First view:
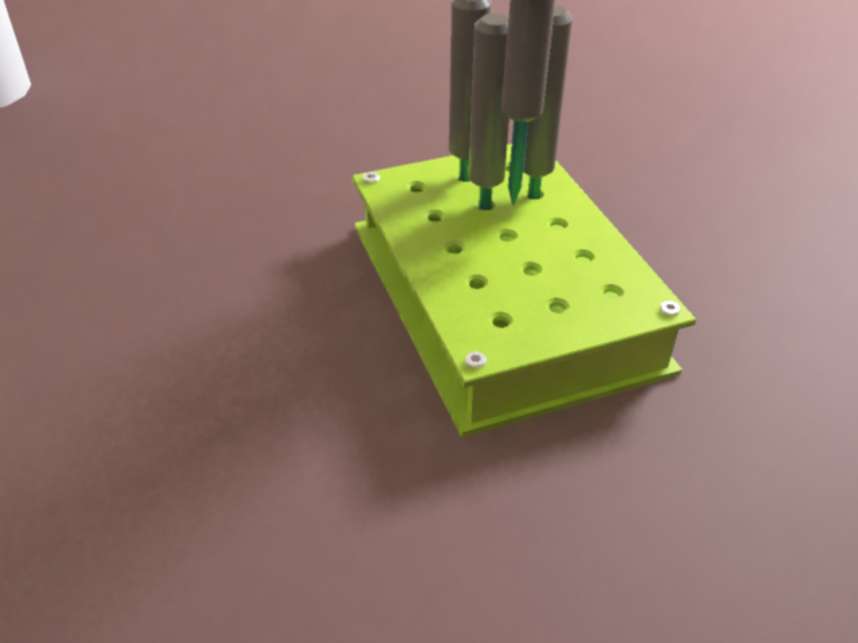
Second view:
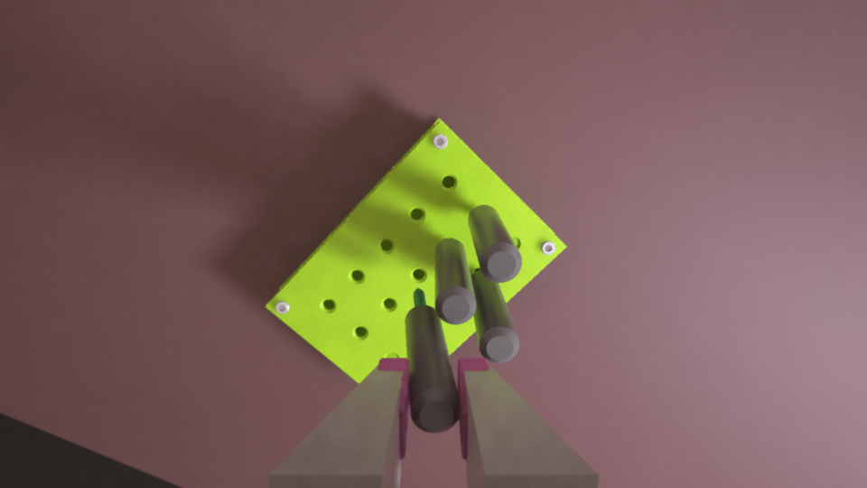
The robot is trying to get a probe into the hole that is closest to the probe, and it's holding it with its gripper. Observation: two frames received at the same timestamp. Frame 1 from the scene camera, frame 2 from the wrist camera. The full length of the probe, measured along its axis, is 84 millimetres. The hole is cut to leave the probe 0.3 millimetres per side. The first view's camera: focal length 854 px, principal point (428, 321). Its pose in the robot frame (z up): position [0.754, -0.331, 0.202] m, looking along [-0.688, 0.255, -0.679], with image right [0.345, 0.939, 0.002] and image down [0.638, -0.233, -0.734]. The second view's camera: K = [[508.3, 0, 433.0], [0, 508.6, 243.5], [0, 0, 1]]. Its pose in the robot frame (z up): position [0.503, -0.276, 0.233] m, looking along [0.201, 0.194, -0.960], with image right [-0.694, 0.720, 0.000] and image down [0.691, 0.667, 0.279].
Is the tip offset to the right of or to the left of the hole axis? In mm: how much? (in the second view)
0 mm
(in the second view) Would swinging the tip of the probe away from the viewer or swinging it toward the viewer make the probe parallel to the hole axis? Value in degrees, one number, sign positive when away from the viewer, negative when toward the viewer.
-1
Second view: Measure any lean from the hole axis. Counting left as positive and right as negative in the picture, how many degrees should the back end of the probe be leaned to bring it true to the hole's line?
5°
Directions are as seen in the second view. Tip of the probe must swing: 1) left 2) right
2
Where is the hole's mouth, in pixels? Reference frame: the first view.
(507, 235)
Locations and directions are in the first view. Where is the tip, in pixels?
(512, 205)
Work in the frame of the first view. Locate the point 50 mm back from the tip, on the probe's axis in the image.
(528, 45)
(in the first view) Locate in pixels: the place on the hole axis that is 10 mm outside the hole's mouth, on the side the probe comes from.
(509, 209)
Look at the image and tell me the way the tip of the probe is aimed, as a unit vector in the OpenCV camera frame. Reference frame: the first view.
[-0.02, 0.79, 0.62]
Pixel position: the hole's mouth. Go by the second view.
(418, 275)
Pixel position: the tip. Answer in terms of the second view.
(417, 288)
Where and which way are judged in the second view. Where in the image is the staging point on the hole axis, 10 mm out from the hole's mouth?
(417, 284)
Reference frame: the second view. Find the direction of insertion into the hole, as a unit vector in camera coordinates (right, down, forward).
[0.00, -0.28, 0.96]
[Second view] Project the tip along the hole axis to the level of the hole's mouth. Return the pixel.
(418, 278)
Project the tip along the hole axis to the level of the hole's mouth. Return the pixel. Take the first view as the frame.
(510, 235)
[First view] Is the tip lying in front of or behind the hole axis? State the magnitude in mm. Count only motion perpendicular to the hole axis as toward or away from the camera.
0 mm
